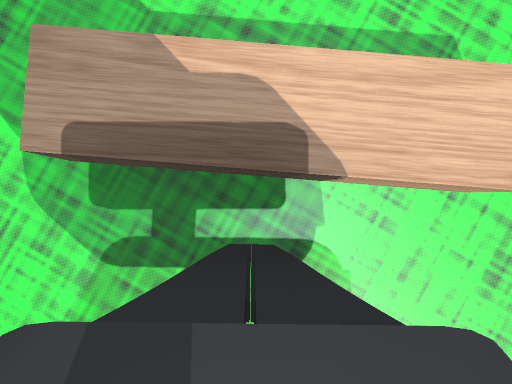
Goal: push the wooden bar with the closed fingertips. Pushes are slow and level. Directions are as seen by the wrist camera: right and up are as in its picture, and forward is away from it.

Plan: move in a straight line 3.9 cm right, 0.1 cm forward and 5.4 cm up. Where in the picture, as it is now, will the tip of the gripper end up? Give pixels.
(365, 96)

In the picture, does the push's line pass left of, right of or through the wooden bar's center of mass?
Right of it

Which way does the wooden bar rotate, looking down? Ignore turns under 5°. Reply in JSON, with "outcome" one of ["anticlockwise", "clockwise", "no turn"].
{"outcome": "anticlockwise"}
